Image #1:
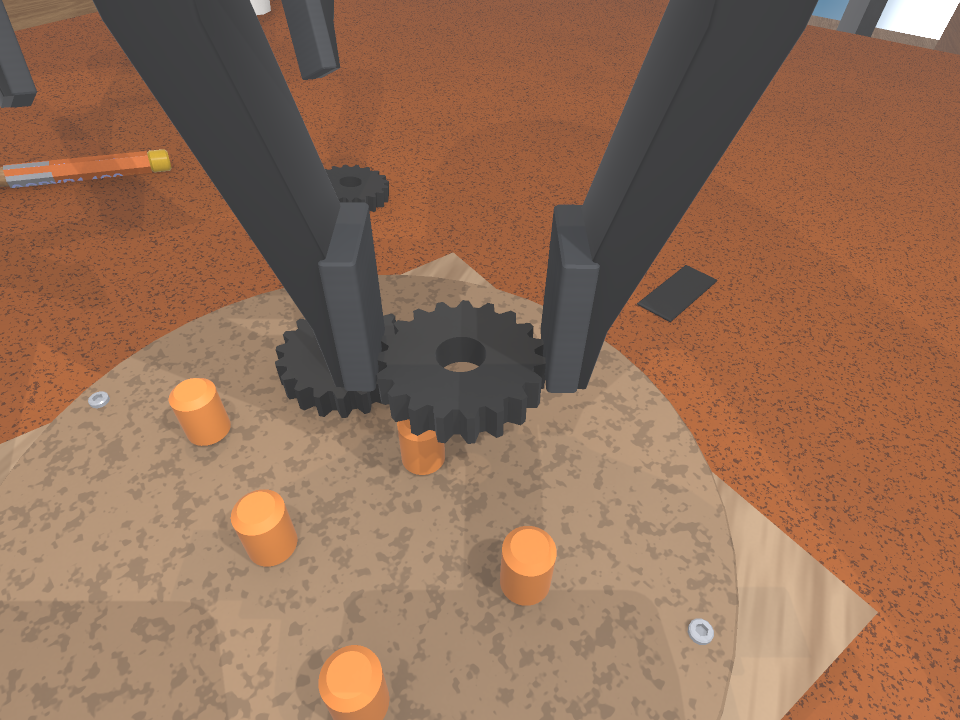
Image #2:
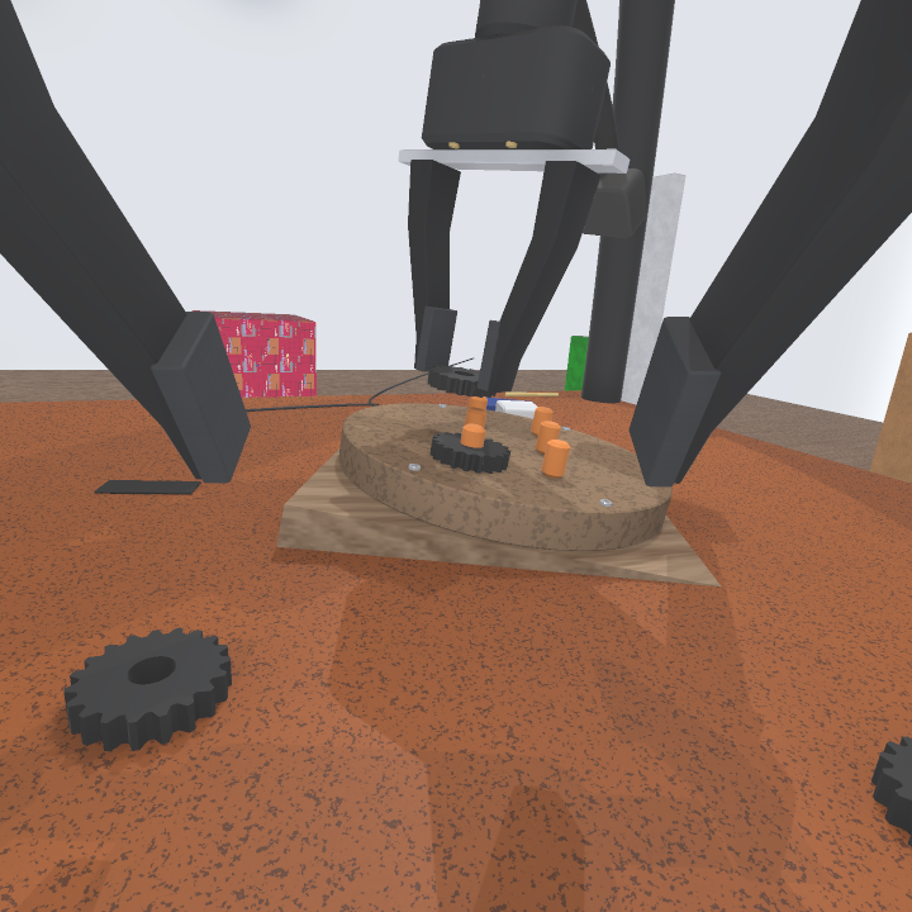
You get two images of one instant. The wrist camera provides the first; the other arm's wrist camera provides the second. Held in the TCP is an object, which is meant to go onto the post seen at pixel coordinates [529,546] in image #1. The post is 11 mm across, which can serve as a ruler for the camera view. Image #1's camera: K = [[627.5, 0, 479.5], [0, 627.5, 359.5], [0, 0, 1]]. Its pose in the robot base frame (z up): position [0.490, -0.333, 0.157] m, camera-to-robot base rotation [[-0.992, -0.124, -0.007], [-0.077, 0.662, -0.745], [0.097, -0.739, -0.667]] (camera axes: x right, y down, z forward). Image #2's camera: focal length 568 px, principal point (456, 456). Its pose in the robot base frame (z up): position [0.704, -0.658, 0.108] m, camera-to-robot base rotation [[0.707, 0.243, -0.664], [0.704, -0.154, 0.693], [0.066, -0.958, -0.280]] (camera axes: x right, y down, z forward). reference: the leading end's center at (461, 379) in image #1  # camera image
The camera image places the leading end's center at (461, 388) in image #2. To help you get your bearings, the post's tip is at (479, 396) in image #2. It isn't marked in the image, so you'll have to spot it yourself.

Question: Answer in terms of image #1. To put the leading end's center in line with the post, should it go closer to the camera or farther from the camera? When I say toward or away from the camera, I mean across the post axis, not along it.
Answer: closer
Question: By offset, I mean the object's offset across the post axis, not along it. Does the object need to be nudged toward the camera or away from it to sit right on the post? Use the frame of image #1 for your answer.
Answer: Toward it
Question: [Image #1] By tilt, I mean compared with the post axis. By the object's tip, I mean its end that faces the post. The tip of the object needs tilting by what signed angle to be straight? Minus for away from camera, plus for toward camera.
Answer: -2°
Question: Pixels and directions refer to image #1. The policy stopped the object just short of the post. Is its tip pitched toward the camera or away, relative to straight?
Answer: Its tip is pitched toward the camera.
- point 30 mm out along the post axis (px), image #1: (542, 458)
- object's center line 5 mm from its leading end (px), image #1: (461, 363)
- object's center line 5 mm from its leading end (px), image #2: (463, 379)
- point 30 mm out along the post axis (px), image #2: (488, 347)
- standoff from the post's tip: 9 mm
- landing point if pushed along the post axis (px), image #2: (458, 404)
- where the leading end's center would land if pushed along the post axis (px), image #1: (462, 405)
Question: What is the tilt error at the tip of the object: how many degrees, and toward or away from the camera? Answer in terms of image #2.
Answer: 2° away from the camera
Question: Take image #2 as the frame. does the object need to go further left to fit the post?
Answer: no
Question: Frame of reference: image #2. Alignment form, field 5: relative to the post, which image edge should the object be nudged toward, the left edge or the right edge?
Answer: Right edge
